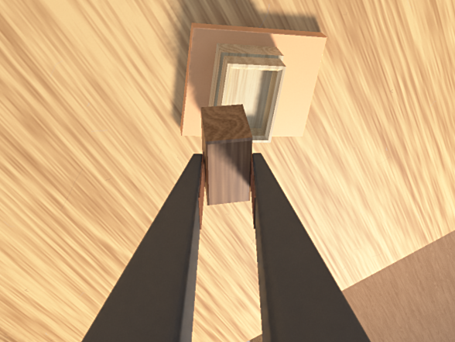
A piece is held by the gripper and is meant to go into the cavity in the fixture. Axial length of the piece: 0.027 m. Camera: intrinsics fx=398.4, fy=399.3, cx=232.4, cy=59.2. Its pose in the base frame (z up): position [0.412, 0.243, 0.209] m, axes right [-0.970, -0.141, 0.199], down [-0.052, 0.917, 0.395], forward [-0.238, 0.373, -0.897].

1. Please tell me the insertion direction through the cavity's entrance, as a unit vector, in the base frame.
[0.00, 0.00, -1.00]

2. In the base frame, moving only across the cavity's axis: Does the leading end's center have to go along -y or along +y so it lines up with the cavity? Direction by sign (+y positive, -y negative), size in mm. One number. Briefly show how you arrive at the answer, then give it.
Move right ≈ 20.5 mm, along [-0.89, -0.45, 0.00]
Move to the far side ≈ 10.2 mm, along [-0.45, 0.89, 0.00]
y: 20.5 × -0.45 + 10.2 × 0.89 = -0.1 mm
=> -0.1

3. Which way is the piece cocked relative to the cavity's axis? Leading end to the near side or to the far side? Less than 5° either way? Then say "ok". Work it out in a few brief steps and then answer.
Leading end at (221, 135)
20 mm back along its center line: (227, 163)
If it were straight, that would be at (229, 160)
The difference has a component of 1.9 px to the far side
At about 1.72 px/mm, that's 1.9 / 1.72 = 1.1 mm
Its tail end leans asin(1.1 / 20) = 3° that way, so its leading end points to the near side
=> ok

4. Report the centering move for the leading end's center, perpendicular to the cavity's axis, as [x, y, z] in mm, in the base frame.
[-22.9, -0.1, 0.0]

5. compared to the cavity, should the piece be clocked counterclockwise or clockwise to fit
clockwise

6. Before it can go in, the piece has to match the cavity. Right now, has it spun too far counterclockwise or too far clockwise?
counterclockwise

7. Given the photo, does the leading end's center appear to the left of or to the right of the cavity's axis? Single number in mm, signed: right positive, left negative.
-20.5

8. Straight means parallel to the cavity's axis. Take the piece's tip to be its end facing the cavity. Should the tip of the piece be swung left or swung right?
It should be swung left.

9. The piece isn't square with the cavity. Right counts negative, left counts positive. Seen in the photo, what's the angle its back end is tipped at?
4°

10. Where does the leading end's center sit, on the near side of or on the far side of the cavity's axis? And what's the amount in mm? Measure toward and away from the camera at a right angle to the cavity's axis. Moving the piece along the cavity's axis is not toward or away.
10.2 mm to the near side

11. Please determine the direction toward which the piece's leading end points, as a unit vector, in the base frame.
[-0.04, -0.08, -1.00]

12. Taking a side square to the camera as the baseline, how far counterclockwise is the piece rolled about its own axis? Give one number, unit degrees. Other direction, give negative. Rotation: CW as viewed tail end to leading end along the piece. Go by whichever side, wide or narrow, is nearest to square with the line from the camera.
-8
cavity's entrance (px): (250, 105)
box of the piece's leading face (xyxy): [202, 104, 240, 164]
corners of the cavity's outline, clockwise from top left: (233, 70), (279, 72), (265, 137), (222, 137)
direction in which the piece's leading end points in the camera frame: [-0.15, -0.47, 0.87]
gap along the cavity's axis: 31.4 mm
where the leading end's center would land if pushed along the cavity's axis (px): (212, 104)
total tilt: 5°
